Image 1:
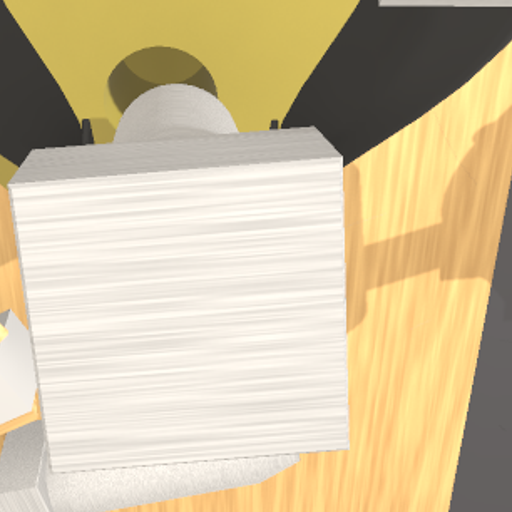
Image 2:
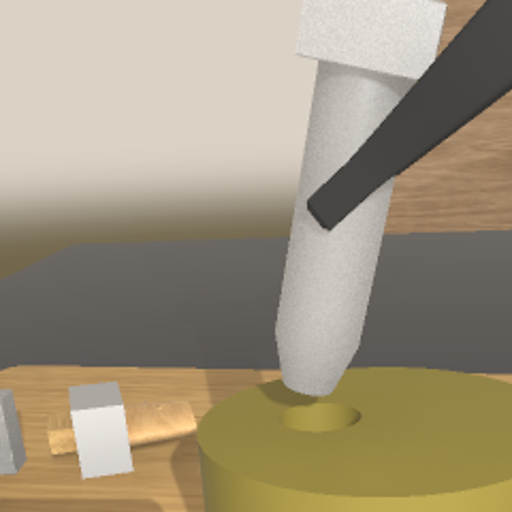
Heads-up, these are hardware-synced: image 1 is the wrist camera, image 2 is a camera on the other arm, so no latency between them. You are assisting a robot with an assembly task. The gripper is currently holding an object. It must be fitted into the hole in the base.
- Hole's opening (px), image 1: (160, 101)
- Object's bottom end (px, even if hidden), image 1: (175, 131)
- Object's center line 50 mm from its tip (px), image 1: (178, 179)
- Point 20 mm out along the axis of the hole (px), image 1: (159, 131)
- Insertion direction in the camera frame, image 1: [0.00, -0.50, 0.87]
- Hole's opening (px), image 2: (319, 416)
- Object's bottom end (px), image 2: (308, 385)
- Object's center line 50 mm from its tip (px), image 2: (334, 243)
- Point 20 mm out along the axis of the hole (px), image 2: (317, 363)
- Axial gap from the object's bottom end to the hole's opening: 13 mm
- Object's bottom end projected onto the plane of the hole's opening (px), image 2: (309, 420)
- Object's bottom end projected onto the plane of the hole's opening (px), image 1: (176, 111)

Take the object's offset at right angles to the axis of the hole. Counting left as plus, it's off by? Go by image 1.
-4 mm

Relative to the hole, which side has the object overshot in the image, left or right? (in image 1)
Right

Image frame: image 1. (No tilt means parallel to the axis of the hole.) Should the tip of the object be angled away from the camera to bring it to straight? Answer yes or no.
no

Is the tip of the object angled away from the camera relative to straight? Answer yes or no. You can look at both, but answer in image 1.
yes

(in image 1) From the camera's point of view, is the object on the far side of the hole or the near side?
The far side

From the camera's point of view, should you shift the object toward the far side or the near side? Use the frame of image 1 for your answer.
The near side

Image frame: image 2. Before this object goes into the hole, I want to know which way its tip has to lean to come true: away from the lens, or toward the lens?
Toward the lens

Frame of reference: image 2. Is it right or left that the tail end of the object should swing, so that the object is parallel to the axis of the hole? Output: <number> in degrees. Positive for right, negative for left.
-12
